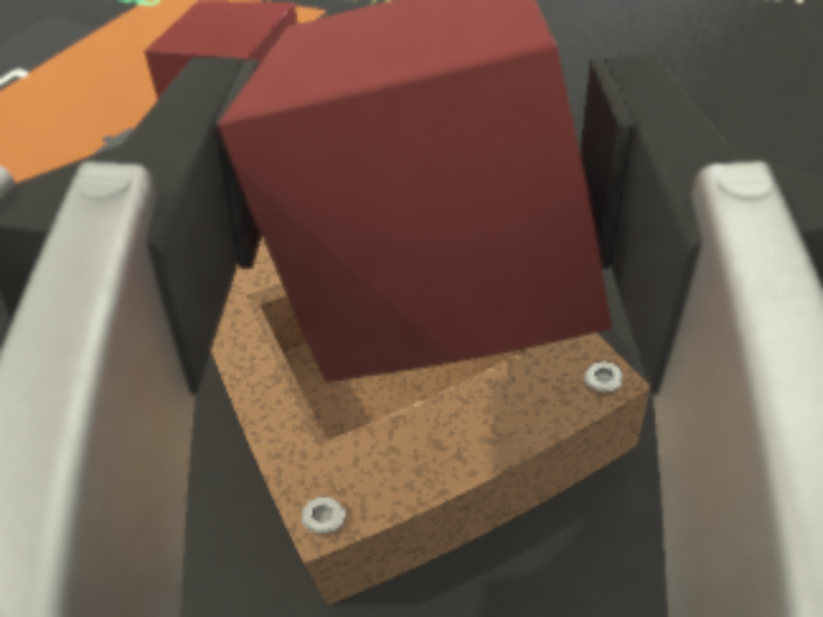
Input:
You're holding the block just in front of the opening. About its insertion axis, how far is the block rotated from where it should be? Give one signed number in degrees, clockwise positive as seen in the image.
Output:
+27.6°
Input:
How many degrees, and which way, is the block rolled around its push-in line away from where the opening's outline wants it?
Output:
27.6° clockwise.
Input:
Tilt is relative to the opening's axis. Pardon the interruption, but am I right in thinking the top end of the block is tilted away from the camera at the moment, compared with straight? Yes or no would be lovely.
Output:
Yes
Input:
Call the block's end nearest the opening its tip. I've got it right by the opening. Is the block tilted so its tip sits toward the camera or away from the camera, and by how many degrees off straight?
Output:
Tip toward the camera, 12.1°
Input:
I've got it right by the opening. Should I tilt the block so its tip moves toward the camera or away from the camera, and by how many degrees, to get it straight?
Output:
Tip away from the camera, 12.1°
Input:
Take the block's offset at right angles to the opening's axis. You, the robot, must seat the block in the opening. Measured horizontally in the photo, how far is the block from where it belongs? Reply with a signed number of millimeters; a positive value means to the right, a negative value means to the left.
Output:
+13.4 mm
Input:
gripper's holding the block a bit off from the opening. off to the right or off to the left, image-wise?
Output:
to the right
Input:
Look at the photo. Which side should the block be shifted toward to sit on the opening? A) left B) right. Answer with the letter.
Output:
A
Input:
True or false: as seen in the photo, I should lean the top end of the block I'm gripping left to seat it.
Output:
False
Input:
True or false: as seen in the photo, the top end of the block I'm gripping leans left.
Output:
True
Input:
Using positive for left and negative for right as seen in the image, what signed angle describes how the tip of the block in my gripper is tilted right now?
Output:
-9.3°
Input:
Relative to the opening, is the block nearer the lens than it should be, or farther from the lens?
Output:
Nearer
